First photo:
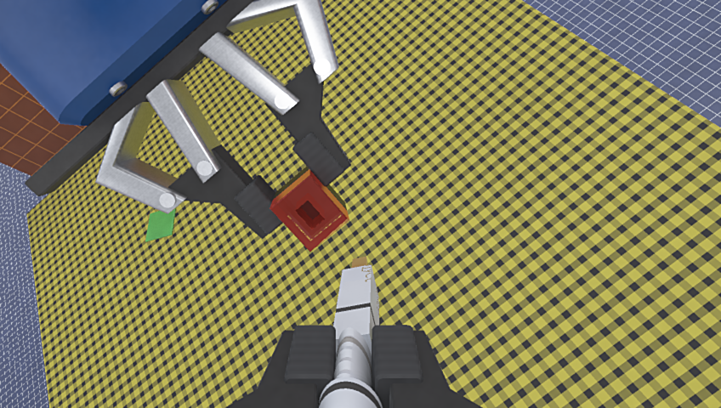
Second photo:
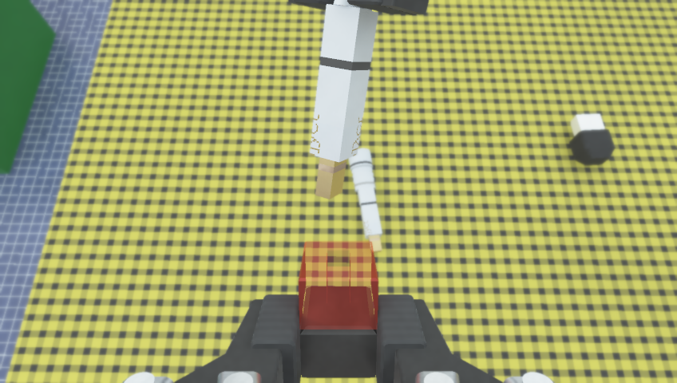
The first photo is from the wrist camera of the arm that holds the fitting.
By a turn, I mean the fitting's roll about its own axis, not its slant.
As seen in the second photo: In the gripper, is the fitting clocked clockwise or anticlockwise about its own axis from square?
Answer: anticlockwise

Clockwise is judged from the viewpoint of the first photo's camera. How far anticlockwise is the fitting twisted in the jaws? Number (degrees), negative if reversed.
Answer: 13

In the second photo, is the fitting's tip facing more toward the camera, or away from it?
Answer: away

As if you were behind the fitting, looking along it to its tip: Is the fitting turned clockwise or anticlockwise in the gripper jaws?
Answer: anticlockwise
